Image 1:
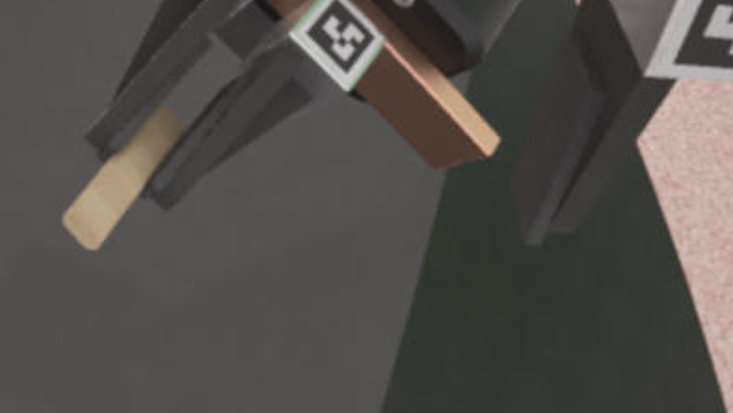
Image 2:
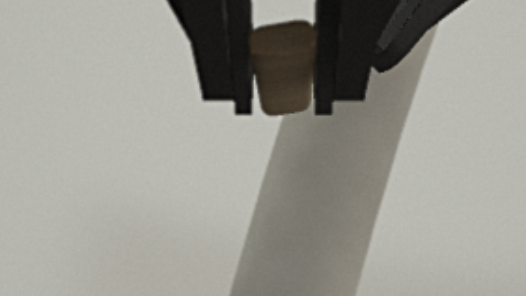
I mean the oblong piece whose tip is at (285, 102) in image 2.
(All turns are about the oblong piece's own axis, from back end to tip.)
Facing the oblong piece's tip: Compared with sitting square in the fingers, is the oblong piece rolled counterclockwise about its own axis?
No
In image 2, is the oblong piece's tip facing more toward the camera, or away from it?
Away
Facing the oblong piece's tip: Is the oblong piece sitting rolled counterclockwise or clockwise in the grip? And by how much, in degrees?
Clockwise, 10 degrees
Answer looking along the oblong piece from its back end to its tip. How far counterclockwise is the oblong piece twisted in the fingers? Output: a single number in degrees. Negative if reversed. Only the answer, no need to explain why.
10
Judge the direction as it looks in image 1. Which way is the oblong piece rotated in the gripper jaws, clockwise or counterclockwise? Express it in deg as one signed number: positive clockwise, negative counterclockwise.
10
